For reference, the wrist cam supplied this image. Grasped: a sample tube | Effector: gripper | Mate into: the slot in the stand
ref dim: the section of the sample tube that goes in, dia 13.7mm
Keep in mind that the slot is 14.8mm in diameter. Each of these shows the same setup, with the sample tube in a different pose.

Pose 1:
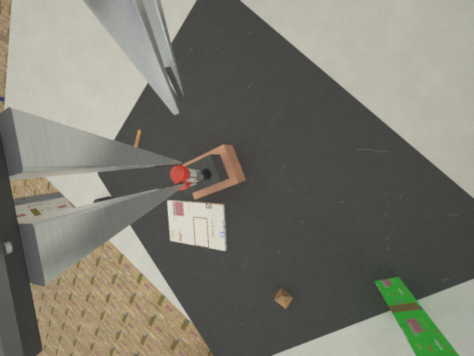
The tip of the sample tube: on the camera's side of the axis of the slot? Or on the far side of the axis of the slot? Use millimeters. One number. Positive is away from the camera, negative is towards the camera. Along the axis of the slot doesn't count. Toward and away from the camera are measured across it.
1.6

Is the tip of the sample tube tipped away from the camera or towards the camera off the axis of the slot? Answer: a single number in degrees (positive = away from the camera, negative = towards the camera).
4

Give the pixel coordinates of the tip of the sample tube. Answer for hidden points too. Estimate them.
(202, 176)

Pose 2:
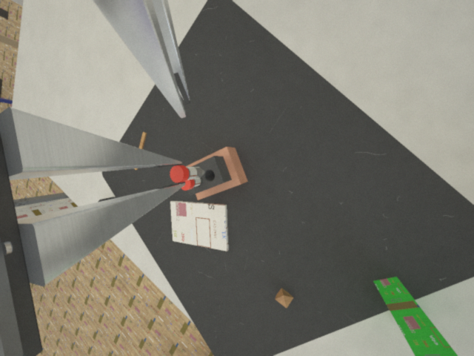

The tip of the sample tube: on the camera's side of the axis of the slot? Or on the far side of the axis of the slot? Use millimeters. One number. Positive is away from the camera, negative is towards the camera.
-1.1

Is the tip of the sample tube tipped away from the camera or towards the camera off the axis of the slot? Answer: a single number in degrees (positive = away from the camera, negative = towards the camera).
-1

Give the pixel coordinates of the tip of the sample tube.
(203, 172)

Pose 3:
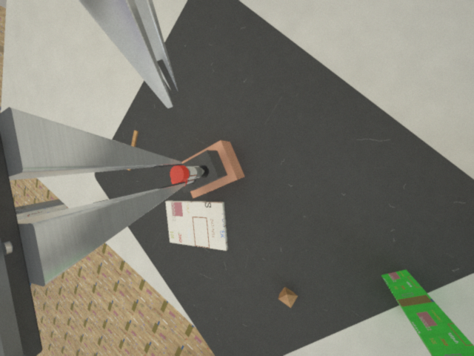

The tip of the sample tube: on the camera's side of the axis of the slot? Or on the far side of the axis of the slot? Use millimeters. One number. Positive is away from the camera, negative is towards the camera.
0.1

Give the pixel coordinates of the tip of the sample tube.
(203, 171)

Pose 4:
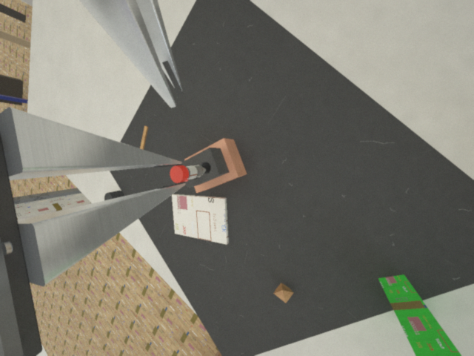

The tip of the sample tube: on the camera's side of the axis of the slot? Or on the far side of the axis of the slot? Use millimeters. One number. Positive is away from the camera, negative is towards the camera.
-4.9

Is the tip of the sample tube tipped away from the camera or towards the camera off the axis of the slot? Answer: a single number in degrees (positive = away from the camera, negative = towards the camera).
0

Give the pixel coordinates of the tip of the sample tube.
(204, 170)

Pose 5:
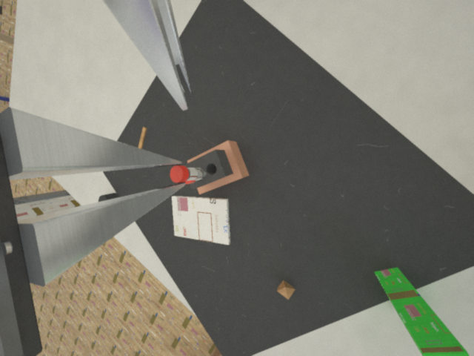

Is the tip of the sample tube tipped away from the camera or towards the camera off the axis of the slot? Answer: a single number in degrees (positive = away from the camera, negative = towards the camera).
-3

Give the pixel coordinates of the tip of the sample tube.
(205, 173)

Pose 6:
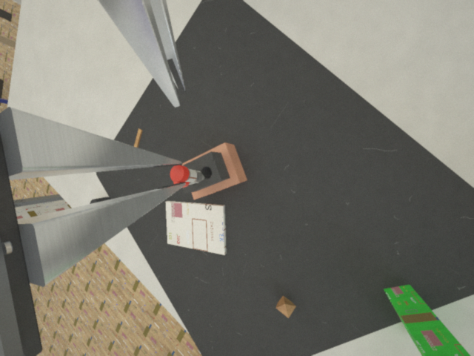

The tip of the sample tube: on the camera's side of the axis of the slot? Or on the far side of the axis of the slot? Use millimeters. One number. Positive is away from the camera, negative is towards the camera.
4.5

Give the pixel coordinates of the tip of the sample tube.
(203, 177)
